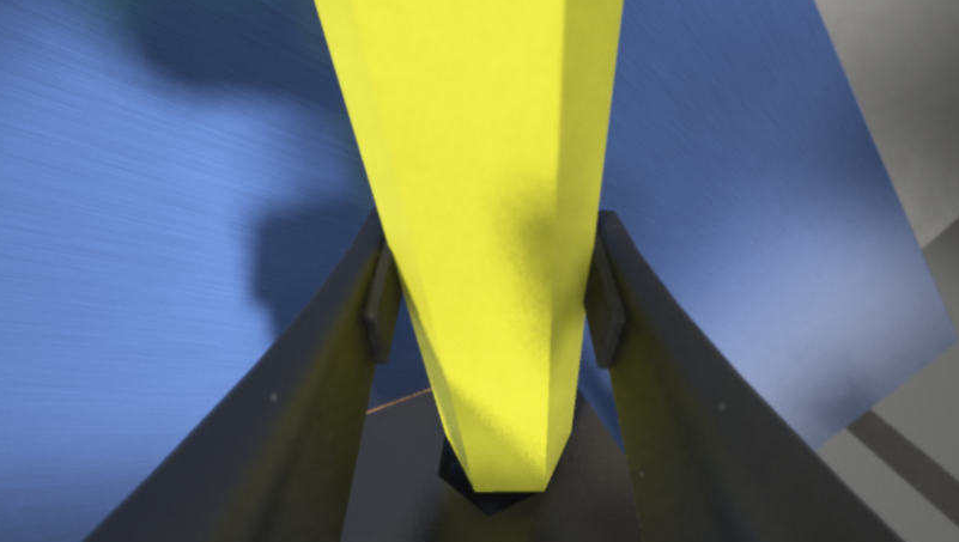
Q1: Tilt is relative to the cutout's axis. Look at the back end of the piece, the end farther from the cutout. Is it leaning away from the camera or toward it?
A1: Toward it
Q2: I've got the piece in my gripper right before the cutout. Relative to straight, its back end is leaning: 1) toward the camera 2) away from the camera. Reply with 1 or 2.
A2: 1
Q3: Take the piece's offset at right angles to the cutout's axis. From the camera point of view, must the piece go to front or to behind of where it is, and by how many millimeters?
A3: To front, 1 mm
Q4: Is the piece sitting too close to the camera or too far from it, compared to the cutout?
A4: Too far
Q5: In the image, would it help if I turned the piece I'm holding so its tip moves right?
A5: No
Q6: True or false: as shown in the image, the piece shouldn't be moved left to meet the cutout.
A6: False
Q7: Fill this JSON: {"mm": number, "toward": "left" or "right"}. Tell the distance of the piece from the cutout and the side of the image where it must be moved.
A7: {"mm": 3, "toward": "left"}
